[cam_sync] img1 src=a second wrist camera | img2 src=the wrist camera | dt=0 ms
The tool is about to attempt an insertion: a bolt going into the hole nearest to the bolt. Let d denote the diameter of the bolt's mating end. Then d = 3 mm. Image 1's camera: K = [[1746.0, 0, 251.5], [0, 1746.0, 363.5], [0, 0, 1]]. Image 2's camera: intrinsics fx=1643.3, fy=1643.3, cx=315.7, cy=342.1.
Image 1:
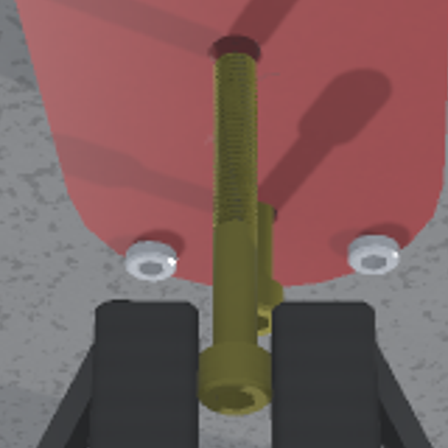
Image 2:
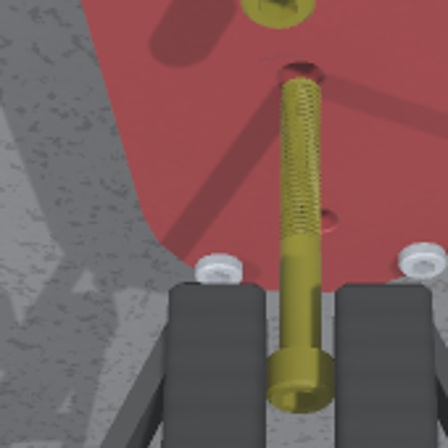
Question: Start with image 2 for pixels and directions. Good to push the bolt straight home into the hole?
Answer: Yes. It's lined up and straight, so slide it straight in.
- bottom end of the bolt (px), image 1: [235, 65]
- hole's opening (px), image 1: [235, 53]
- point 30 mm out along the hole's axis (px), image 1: [227, 432]
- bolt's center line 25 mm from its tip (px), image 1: [235, 377]
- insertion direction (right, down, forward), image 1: [0.01, -0.86, 0.50]
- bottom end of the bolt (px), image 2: [300, 89]
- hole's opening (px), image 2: [300, 78]
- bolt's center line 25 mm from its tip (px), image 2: [300, 379]
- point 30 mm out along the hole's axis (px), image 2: [307, 432]
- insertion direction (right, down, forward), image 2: [-0.02, -0.87, 0.49]
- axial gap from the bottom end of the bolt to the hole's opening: 0.1 cm
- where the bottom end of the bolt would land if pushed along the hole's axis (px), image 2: [300, 78]
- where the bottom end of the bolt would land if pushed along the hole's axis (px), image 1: [235, 53]
